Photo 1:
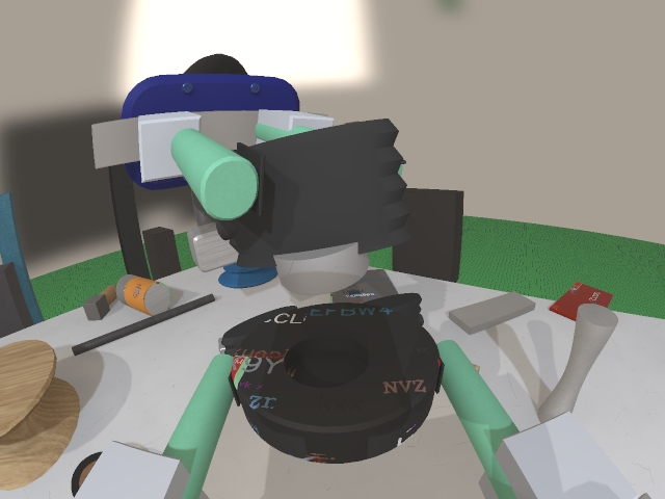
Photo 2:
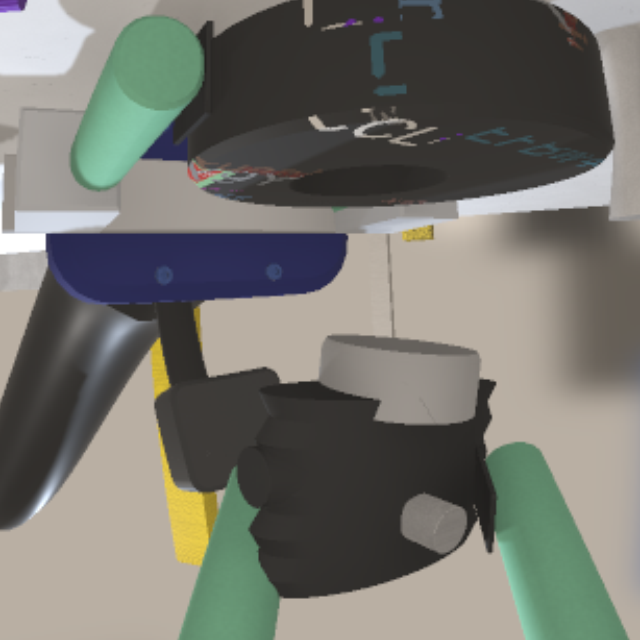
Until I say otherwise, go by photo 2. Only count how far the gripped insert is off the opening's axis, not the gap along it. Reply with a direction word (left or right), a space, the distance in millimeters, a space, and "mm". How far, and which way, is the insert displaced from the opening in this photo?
right 3.8 mm
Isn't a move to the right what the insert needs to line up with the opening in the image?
No
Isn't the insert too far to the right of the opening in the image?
Yes
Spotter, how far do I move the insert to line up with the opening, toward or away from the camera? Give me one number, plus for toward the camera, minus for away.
-2.5 mm
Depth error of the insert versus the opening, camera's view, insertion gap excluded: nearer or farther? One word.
nearer
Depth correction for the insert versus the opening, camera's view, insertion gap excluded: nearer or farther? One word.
farther
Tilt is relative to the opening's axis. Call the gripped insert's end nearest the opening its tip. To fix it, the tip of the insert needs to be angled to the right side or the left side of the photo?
It needs to be angled to the left side.
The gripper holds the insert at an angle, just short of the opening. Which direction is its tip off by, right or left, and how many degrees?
Right, 10 degrees
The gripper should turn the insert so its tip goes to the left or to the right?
So the tip goes to the left.
